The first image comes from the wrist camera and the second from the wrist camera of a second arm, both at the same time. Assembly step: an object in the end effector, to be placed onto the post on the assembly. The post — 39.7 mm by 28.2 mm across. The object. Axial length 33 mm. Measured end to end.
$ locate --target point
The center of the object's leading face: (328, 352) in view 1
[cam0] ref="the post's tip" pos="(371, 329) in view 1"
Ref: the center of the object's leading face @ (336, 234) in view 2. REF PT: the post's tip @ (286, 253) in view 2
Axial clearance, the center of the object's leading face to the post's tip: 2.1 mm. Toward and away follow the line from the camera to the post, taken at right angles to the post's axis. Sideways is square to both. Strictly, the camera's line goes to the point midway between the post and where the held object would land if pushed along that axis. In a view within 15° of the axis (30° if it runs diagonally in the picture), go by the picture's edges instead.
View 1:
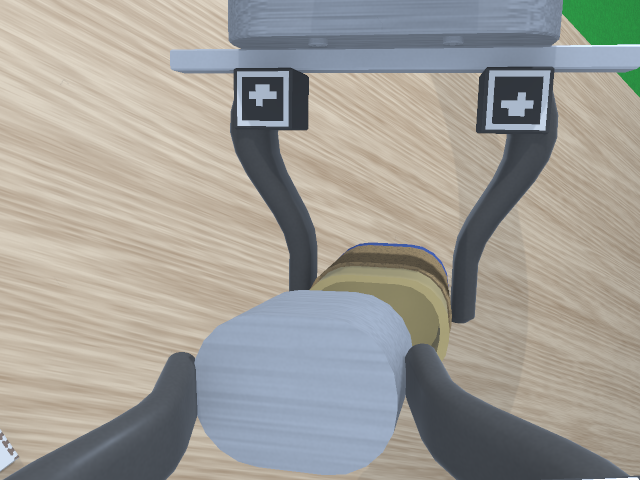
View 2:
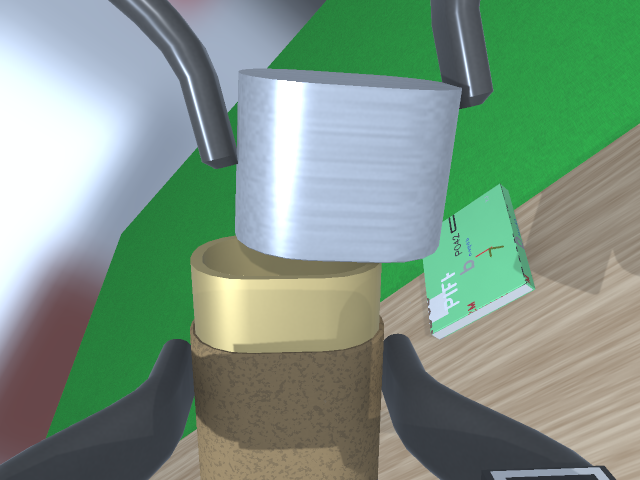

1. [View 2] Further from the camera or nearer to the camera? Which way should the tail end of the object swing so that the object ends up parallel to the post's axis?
further
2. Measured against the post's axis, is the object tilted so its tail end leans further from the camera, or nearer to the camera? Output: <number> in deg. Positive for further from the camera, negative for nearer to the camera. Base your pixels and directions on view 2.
-2
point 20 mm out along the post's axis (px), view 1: (362, 352)
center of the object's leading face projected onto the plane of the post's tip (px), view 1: (329, 350)
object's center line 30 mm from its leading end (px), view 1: (295, 389)
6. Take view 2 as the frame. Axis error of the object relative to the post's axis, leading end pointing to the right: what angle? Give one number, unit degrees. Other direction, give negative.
-4
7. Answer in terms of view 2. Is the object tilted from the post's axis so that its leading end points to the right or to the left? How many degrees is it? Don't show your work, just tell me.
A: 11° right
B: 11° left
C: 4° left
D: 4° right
C
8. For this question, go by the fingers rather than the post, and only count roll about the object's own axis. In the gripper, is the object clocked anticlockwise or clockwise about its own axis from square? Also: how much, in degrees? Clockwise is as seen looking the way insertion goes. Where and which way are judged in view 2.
clockwise, 1°
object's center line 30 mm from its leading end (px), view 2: (348, 95)
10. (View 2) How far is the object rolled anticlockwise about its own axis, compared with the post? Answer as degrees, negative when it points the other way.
2
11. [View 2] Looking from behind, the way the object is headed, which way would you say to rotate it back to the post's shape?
Clockwise.
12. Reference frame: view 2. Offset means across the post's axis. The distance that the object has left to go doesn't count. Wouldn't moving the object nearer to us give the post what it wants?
Yes
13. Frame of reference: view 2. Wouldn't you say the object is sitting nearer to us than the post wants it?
No
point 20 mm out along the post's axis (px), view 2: (285, 159)
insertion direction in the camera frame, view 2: [0.00, 0.95, 0.31]
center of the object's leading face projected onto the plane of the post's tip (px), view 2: (336, 243)
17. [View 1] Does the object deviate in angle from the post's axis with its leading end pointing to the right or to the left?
right
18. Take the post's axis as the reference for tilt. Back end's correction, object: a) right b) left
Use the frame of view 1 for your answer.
a
